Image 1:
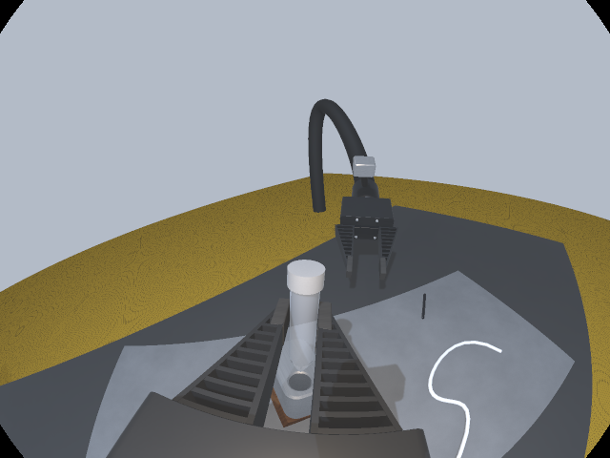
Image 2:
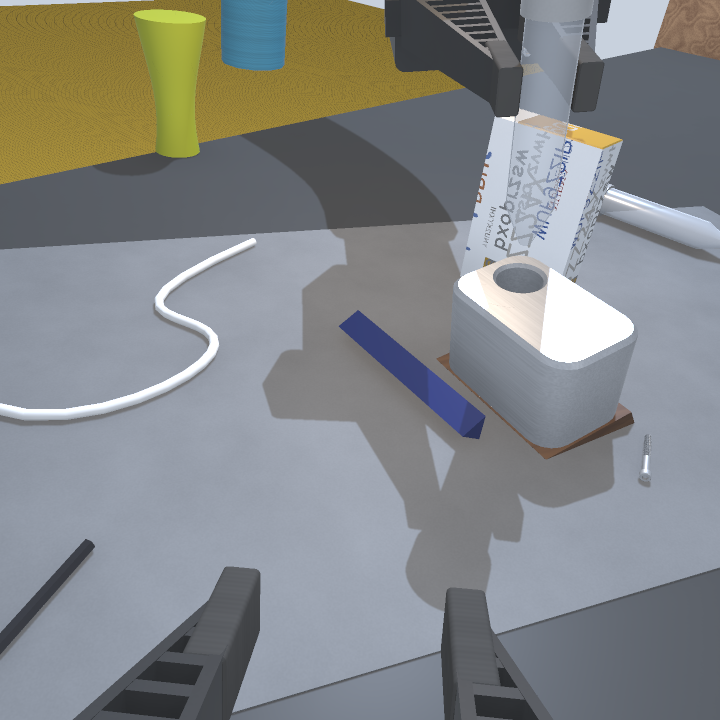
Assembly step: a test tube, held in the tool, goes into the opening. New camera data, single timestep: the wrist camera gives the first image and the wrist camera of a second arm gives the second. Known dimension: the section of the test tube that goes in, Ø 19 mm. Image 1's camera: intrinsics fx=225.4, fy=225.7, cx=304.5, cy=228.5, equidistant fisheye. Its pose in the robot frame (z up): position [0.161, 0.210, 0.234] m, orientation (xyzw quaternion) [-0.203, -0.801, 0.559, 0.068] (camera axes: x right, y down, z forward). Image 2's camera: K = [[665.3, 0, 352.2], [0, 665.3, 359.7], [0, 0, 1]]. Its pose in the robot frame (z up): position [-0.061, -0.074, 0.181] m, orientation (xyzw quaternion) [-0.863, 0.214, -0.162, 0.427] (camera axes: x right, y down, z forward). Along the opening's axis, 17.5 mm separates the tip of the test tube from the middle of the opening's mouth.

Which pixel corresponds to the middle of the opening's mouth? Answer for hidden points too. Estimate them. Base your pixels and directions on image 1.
[300, 380]
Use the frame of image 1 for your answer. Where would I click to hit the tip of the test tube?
[300, 369]
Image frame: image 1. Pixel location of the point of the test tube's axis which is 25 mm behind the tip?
[301, 351]
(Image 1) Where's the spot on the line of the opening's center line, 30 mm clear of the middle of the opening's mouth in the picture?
[301, 361]
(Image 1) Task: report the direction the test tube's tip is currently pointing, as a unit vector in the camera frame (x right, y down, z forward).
[-0.04, 0.95, 0.30]
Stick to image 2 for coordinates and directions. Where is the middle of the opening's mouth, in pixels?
[520, 277]
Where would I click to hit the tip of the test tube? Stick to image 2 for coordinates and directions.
[524, 242]
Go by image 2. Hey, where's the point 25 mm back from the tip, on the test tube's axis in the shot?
[532, 187]
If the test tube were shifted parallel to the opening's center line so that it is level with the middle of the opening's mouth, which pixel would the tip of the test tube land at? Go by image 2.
[520, 278]
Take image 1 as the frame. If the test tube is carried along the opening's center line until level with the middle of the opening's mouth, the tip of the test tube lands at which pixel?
[300, 380]
